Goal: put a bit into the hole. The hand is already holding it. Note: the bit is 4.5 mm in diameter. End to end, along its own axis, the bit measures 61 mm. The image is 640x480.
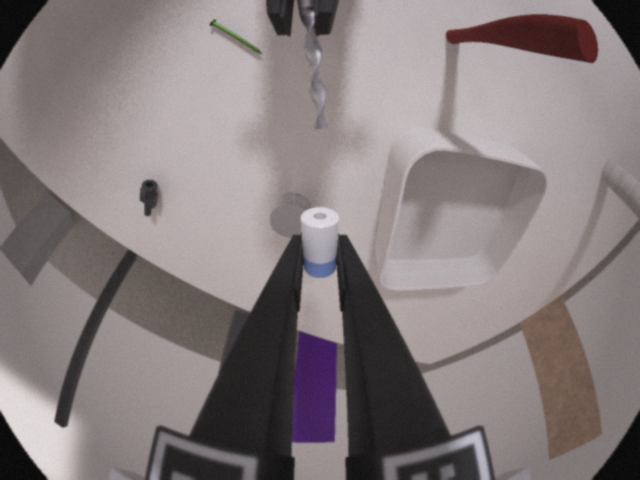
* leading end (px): [322, 127]
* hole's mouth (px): [319, 216]
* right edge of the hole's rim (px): [326, 216]
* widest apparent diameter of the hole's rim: 14 px
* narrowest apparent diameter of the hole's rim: 7 px
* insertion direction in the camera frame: [0.00, 0.80, 0.60]
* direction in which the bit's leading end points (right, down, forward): [0.11, 0.75, 0.65]
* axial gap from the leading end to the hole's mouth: 30.4 mm
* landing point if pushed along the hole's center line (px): [321, 221]
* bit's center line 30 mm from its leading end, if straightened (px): [322, 22]
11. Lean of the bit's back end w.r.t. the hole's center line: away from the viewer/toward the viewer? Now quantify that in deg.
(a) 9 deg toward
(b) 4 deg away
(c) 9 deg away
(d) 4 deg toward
d
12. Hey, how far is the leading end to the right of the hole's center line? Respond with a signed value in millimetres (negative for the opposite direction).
0.6
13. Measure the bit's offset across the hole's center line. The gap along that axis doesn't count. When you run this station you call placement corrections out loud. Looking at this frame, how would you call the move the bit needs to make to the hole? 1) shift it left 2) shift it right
1
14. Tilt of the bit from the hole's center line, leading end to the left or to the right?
right
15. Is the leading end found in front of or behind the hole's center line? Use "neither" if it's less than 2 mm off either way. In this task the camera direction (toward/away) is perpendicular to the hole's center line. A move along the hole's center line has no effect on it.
in front
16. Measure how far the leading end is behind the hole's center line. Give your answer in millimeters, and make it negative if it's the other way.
-3.8
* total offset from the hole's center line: 3.9 mm
